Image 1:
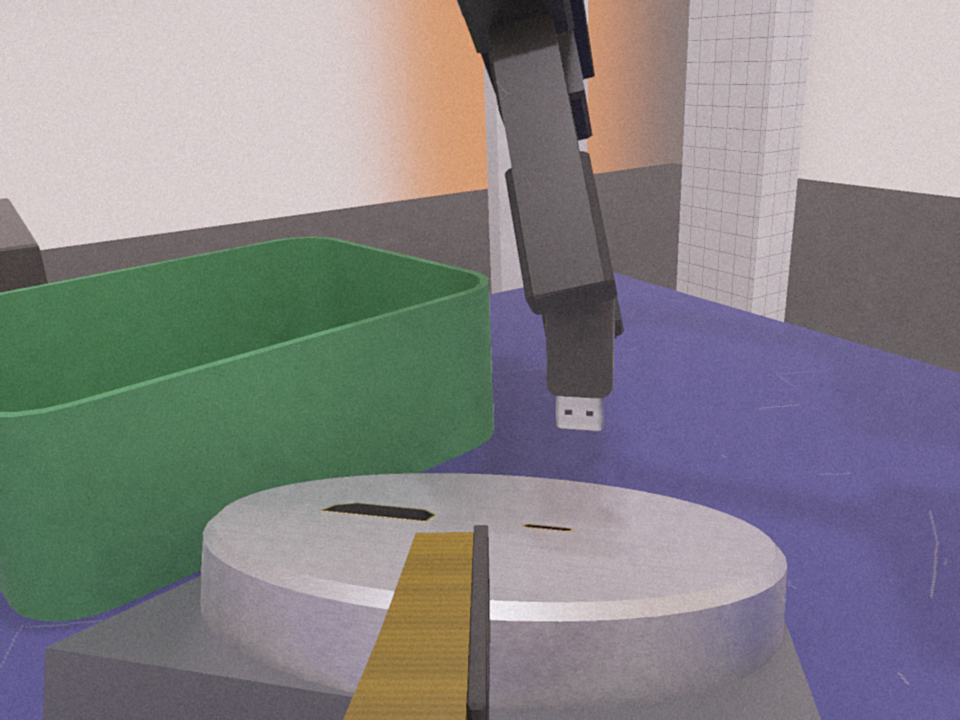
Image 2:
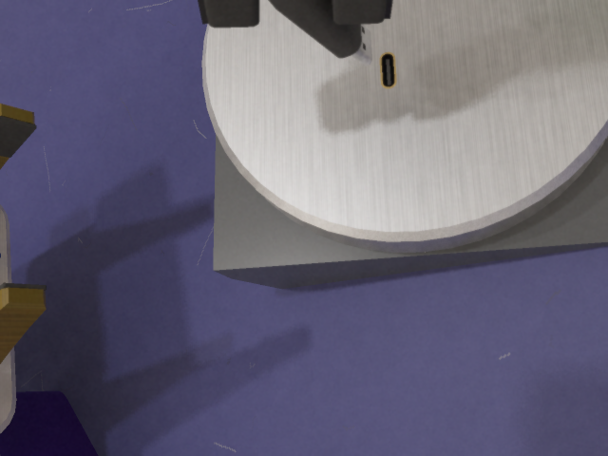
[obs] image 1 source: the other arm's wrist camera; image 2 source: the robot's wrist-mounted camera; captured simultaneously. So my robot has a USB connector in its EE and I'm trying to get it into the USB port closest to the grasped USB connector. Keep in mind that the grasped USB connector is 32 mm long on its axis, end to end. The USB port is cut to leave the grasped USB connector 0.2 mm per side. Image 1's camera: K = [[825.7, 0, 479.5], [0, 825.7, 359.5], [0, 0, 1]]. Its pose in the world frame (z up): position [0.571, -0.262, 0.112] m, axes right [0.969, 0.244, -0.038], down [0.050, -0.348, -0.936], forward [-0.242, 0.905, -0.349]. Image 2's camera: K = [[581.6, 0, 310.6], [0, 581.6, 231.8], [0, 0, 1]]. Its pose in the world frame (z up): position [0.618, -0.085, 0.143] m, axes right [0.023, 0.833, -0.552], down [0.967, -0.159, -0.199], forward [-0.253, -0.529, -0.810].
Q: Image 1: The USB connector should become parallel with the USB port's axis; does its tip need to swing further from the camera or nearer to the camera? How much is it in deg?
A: Nearer, 22°

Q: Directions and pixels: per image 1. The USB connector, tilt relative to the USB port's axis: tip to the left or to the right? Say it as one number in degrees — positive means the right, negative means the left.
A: 3

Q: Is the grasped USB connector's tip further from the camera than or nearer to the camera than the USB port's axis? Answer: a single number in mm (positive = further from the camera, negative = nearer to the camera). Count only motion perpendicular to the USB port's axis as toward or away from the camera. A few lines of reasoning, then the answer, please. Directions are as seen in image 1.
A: Image 1: tip at (579, 426), USB port at (547, 527)
Image 2: tip at (366, 48), USB port at (388, 70)
Let g be the gap along the axis, d the offset away from image 1's camera, and s the offset to the right in image 1
s ≈ 4.8 mm
In image 1 it looks 17.6 mm out along the axis: 0.98 g + 0.22 d = 17.6
In image 2 it looks -3.1 mm across the axis (right is positive): 1.0 d = -3.1
Solving: g = 18.7 mm, d = -3.1 mm
Answer: -3.1
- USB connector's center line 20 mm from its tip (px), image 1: (579, 319)
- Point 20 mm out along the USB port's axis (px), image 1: (553, 416)
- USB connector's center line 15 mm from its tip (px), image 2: (324, 11)
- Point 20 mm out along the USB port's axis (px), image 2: (376, 20)
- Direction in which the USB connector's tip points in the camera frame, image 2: [0.58, 0.19, 0.79]
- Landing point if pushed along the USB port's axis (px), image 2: (378, 91)
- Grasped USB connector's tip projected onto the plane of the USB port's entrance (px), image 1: (574, 533)

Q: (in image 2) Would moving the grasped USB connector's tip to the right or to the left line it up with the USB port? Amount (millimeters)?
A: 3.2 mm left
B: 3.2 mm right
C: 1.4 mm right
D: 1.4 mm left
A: B
